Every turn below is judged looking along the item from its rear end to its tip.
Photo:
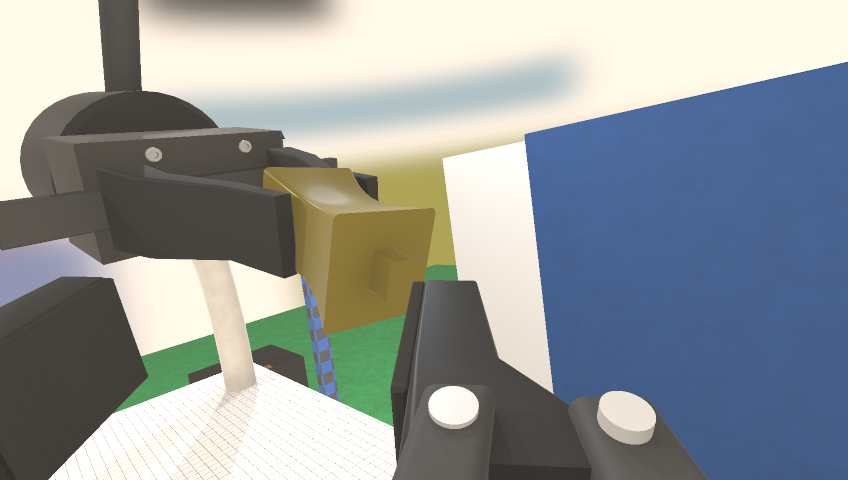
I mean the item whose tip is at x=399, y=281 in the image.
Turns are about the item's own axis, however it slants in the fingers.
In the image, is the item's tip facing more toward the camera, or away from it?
Toward
